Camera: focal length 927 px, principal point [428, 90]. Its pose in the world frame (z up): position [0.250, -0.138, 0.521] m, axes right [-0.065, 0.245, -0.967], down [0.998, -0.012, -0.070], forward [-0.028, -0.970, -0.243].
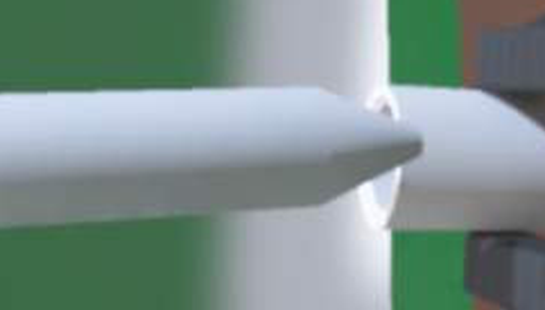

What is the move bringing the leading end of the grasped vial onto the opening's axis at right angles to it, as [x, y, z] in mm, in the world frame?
[2.4, -14.6, 1.5]
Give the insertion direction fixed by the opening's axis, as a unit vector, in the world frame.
[-0.01, -0.11, -0.99]
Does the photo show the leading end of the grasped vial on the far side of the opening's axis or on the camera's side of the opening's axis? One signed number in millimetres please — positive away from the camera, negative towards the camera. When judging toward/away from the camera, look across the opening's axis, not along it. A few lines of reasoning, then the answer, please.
Tip at [419, 142], opening at [377, 156]
Gap along the axis ≈ 0.3 mm
Pushed straight in, it lands at [421, 142]
Its miss has a component of 42.8 px towards the camera
Scale that way ≈ 2.9 px/mm
Offset = 42.8 / 2.9 = 14.8 mm
Answer: -14.8
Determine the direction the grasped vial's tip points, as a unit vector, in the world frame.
[-0.09, -0.07, -0.99]
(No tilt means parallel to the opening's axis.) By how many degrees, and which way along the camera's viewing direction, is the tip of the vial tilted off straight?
2° toward the camera
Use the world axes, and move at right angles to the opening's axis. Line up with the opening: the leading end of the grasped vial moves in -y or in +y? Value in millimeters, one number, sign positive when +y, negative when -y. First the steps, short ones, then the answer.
Move down in the image ≈ 1.7 mm, along [1.00, 0.04, -0.02]
Move away from the camera ≈ 14.8 mm, along [0.04, -0.99, 0.11]
y: 1.7 × 0.04 + 14.8 × -0.99 = -14.6 mm
Answer: -14.6
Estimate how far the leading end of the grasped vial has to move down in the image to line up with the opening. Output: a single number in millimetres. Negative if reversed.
1.7
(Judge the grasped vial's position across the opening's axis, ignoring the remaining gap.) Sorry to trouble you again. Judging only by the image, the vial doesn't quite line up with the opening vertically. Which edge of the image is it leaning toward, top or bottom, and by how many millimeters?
Top, 1.7 mm
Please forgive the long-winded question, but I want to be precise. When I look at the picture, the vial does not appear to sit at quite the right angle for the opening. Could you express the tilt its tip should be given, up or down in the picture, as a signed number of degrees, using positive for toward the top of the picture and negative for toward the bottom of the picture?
-5°
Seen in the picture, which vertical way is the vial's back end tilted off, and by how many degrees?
Down, 5°
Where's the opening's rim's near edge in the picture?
[394, 157]
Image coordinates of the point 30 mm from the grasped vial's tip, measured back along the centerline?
[108, 155]
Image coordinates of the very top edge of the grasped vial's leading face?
[418, 127]
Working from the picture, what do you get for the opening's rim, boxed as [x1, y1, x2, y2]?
[362, 103, 394, 210]
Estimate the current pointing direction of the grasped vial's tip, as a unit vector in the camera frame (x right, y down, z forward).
[0.95, -0.02, 0.31]
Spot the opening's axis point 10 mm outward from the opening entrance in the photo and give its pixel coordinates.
[293, 153]
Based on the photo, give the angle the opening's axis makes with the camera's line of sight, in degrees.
73°
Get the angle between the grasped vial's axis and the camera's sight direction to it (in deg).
72°
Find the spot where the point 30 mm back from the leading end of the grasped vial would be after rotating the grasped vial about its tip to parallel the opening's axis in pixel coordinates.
[109, 129]
